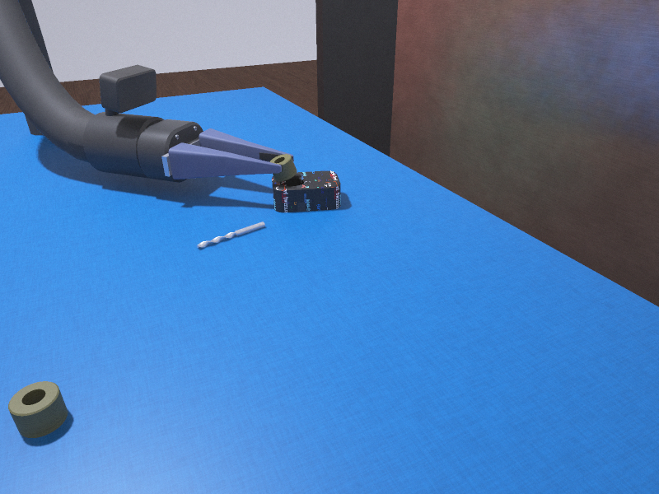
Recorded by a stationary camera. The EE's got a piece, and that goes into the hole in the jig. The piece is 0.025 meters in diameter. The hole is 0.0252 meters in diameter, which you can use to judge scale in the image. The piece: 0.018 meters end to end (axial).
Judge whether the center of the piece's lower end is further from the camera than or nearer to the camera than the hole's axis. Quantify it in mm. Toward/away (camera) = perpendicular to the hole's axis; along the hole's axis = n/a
Can't tell exactly from this view: probably between 2 mm nearer and 10 mm further. A closer look or another angle would help.
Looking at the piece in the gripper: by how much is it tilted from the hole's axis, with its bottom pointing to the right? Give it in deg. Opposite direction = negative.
19
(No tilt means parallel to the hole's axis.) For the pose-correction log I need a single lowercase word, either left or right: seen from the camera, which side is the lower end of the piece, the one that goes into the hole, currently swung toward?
right
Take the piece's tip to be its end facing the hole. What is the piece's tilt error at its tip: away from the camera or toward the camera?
The tip is off by 6° away from the camera.
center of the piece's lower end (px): x=286, y=174
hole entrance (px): x=291, y=180
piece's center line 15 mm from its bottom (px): x=280, y=162
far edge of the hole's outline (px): x=291, y=176
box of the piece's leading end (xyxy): [274, 168, 297, 181]
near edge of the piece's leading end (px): x=286, y=180
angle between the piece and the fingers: 76°
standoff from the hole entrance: 6 mm
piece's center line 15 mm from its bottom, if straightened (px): x=285, y=161
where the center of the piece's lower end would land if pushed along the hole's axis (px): x=286, y=180
